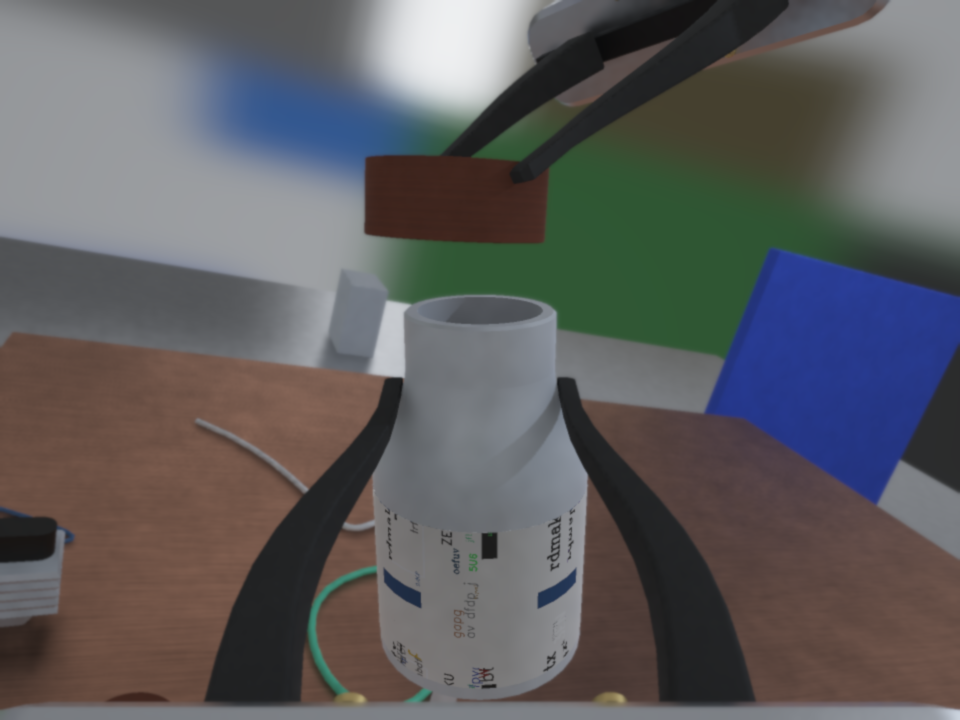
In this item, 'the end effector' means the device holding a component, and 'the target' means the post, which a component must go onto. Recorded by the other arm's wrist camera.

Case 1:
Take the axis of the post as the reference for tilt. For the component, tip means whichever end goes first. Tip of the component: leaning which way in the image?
Left
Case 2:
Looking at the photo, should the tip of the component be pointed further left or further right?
It should be pointed further right.
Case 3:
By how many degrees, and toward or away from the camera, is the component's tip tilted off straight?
4.4 degrees, toward the camera.
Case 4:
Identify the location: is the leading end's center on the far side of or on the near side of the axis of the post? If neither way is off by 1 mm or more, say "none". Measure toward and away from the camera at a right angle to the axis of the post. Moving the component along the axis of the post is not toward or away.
near side
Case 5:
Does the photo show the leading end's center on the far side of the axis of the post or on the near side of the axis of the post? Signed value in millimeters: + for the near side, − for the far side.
6
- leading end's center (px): [455, 237]
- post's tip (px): [480, 309]
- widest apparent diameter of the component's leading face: 180 px
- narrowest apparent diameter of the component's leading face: 7 px
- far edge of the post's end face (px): [478, 294]
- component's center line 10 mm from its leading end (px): [456, 199]
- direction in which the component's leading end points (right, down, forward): [-0.05, 0.98, 0.22]
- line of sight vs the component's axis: 87.7°
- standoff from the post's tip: 21 mm
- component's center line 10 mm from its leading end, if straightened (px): [454, 199]
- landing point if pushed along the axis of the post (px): [455, 314]
